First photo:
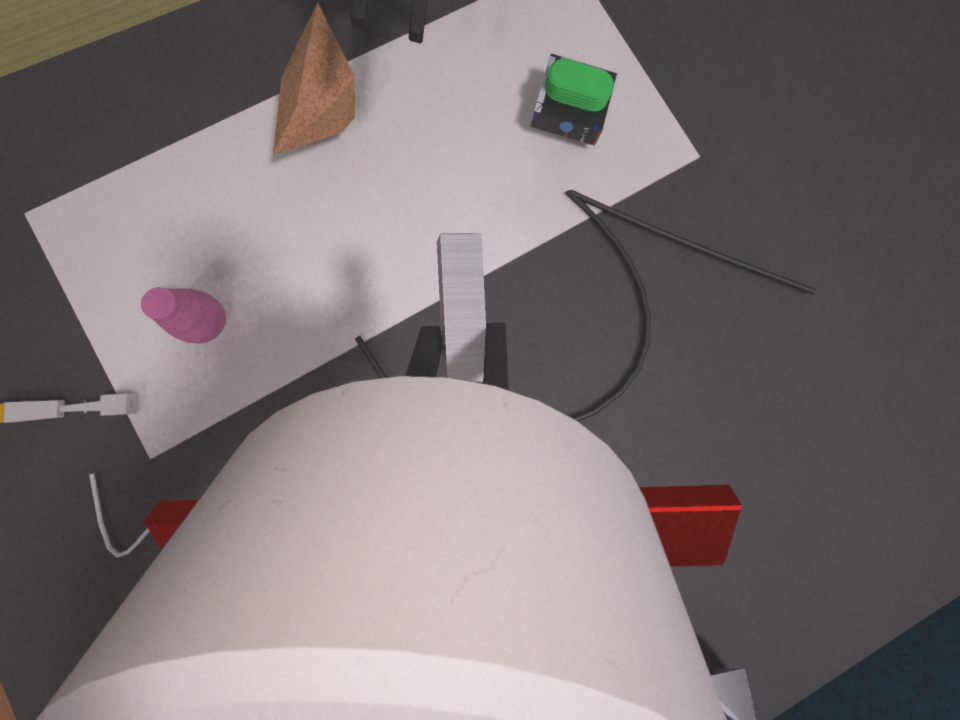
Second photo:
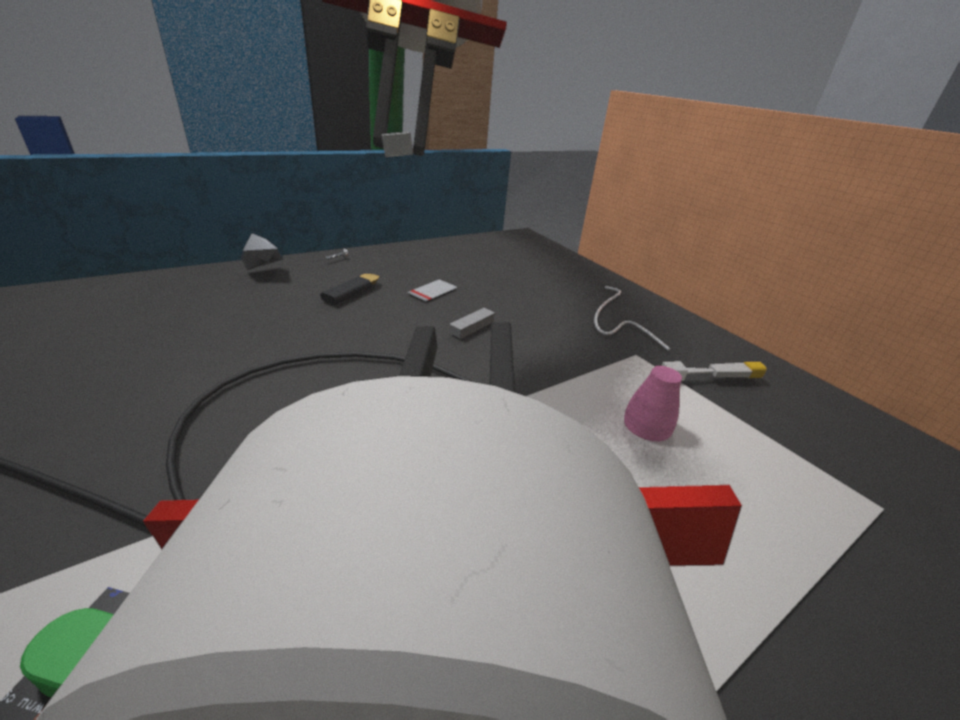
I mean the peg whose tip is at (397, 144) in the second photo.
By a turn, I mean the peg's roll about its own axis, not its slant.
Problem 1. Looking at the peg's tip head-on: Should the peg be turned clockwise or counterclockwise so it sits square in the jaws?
Clockwise
